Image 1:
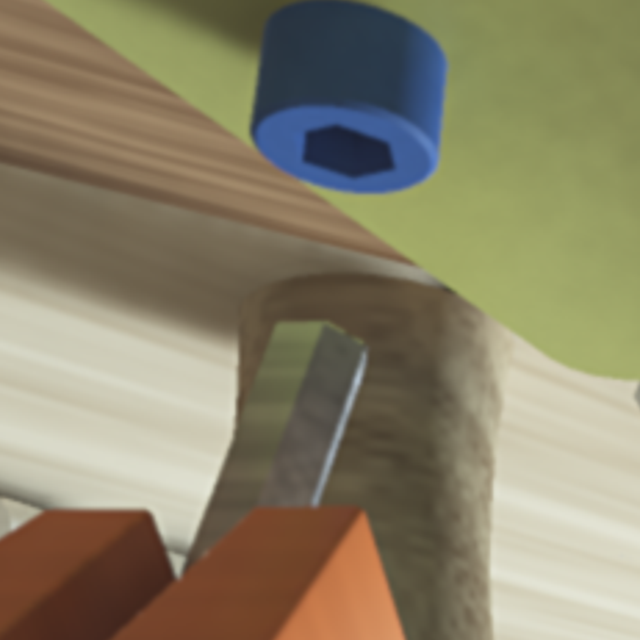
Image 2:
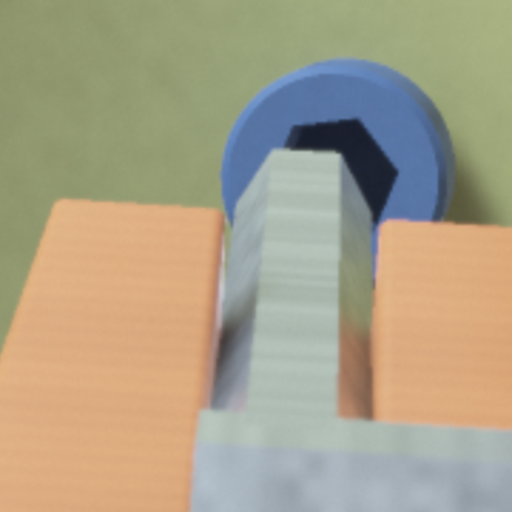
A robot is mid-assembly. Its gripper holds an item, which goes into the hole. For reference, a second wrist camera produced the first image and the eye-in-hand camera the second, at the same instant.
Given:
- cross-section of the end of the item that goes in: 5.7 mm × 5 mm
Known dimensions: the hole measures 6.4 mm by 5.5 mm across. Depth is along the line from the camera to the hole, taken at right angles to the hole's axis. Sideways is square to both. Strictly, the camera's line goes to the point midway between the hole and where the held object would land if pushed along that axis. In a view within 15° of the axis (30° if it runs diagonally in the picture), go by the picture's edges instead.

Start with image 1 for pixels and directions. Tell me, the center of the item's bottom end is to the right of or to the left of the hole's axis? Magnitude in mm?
0.0 mm
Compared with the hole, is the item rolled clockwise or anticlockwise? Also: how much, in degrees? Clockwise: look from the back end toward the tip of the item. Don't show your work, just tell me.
clockwise, 11°
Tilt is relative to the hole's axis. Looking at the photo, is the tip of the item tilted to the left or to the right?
To the right.
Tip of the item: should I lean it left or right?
Left.
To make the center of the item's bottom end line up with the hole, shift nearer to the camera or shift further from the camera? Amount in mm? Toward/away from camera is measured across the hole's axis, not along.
0.0 mm
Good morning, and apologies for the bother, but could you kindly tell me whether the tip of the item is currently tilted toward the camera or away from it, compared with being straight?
Away
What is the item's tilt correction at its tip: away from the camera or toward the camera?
The tip needs 6° toward the camera.
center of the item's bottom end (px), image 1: [322, 342]
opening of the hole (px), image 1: [345, 152]
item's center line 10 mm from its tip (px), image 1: [272, 479]
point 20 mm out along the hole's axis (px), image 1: [311, 433]
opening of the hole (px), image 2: [332, 180]
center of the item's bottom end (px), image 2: [303, 206]
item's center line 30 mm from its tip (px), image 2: [288, 456]
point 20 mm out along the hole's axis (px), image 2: [287, 220]
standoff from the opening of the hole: 13.8 mm
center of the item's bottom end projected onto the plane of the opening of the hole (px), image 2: [333, 179]
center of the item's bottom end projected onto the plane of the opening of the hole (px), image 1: [345, 152]
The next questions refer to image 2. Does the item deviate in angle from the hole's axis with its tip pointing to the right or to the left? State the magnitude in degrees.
left, 5°
